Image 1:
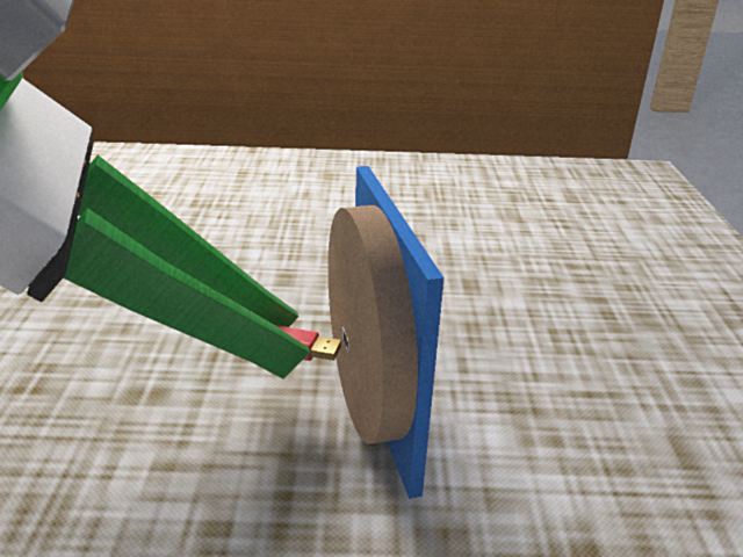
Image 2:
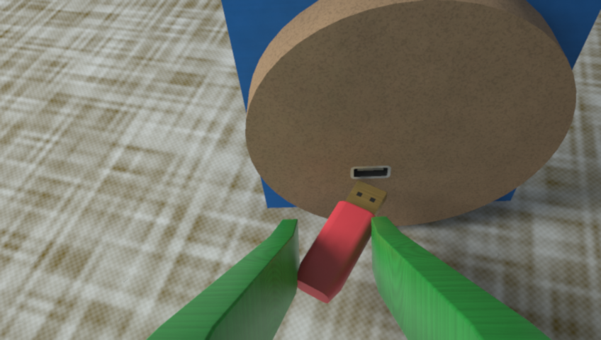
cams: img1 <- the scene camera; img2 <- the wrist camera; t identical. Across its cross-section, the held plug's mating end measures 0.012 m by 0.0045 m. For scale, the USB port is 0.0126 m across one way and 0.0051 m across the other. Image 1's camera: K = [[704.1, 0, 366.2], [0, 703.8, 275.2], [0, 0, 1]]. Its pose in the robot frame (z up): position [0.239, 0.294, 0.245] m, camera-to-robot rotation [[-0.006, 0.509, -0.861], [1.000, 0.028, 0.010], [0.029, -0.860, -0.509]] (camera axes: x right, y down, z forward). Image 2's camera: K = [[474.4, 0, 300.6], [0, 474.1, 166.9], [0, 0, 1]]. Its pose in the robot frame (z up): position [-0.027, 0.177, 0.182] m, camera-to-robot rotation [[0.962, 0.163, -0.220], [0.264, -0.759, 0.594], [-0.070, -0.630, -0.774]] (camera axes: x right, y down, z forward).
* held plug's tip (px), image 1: (337, 350)
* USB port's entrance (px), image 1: (345, 340)
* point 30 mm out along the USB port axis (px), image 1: (284, 347)
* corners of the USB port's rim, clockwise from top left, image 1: (343, 328), (348, 343), (348, 352), (342, 337)
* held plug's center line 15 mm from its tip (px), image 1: (309, 345)
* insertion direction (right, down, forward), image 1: [0.97, -0.10, 0.23]
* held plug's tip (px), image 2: (372, 189)
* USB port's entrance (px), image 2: (370, 172)
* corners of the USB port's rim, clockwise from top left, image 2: (353, 168), (388, 167), (387, 176), (353, 177)
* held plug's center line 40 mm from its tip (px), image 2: (320, 276)
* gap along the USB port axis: 4.1 mm
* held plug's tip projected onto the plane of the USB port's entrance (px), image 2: (371, 180)
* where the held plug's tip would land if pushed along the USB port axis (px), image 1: (345, 349)
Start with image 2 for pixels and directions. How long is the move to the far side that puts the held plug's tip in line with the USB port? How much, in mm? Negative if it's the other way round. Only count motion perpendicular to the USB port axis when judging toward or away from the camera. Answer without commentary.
-5.1
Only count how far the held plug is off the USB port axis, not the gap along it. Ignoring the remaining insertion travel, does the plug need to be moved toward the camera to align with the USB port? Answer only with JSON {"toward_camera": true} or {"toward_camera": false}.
{"toward_camera": true}
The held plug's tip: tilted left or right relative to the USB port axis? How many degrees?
right, 30°
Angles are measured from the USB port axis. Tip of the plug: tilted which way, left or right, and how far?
30° to the right
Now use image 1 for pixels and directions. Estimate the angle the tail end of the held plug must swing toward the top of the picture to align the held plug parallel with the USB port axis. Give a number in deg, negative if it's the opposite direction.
-16
